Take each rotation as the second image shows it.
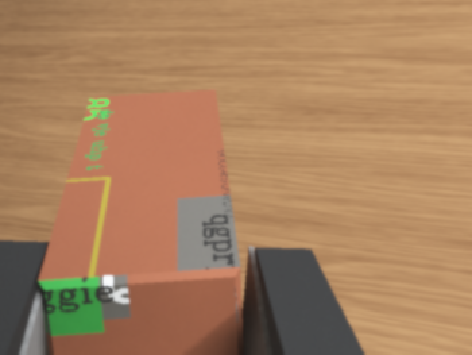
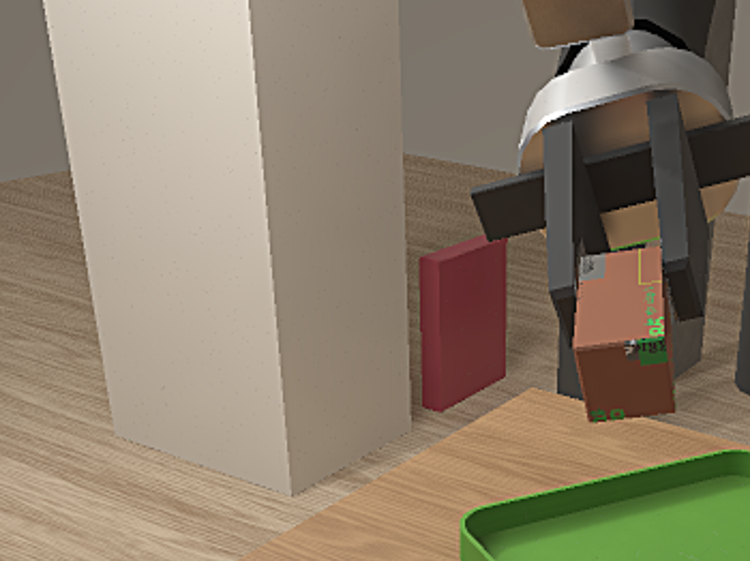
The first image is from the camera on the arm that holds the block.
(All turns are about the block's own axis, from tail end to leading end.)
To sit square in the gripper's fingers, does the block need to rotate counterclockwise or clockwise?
Counterclockwise

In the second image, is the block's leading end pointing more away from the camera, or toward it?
Toward

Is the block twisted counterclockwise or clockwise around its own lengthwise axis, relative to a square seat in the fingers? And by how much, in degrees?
6° clockwise

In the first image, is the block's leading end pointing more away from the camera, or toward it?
Away
